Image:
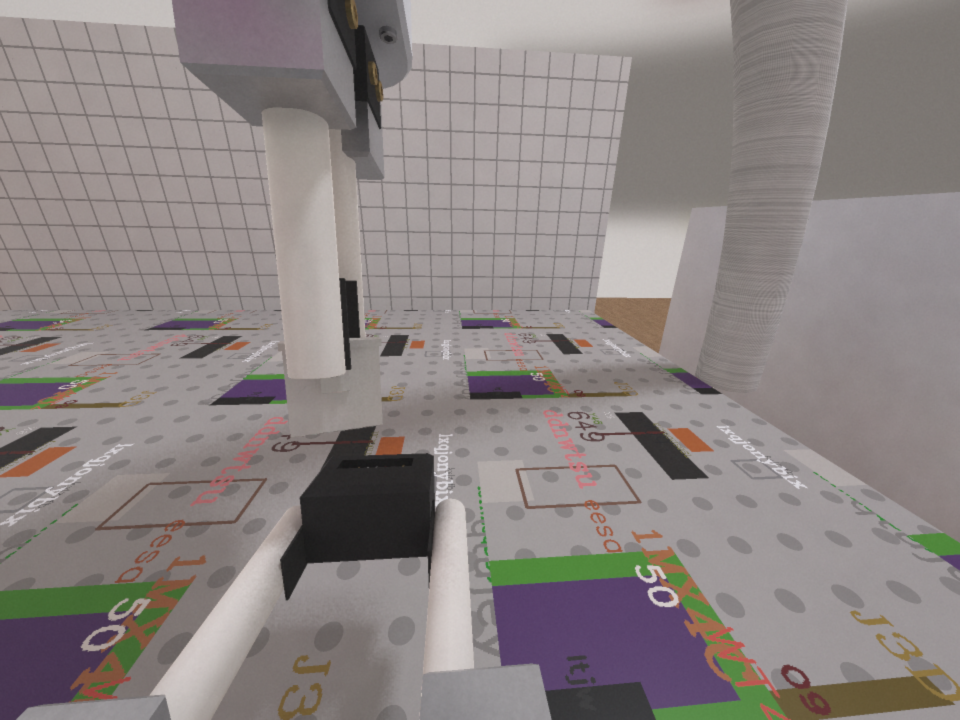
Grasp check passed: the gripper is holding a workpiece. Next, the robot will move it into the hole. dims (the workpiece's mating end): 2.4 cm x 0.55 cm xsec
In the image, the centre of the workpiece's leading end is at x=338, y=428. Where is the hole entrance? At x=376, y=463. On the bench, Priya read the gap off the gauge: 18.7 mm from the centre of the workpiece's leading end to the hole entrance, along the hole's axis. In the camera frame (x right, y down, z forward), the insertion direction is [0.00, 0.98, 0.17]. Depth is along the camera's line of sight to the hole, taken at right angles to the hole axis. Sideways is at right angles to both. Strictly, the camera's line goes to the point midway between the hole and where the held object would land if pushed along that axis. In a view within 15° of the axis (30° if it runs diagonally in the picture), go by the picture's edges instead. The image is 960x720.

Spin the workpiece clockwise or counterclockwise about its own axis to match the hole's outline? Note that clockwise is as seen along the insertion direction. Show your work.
Across its leading end, its midline runs from x=291, y=434 to x=381, y=422
Matched to the hole, that would run from x=295, y=429 to x=381, y=426
So it's rolled about 19° counterclockwise
Answer: clockwise
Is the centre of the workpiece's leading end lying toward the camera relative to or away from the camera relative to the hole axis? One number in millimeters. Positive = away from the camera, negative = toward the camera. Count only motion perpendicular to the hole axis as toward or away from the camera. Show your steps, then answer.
Leading end at x=338, y=428, hole at x=376, y=463
Gap along the axis ≈ 18.7 mm
Pushed straight in, it lands at x=343, y=487
Its miss has a component of 18.8 px toward the camera
Scale that way ≈ 1.47 px/mm
Offset = 18.8 / 1.47 = 12.8 mm
Answer: -12.8
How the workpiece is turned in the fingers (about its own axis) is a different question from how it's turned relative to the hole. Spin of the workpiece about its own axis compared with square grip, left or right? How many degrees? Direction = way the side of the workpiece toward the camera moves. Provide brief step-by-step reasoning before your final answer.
Across its leading end, its midline runs from x=291, y=434 to x=381, y=422
Square in the fingers, that would run from x=295, y=429 to x=381, y=426
So it's rolled about 19° right
Answer: 19° right
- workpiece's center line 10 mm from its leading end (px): x=336, y=394
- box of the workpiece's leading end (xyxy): [290, 419, 382, 438]
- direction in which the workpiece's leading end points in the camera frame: [0.00, 0.98, 0.17]
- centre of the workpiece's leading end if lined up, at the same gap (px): x=373, y=410
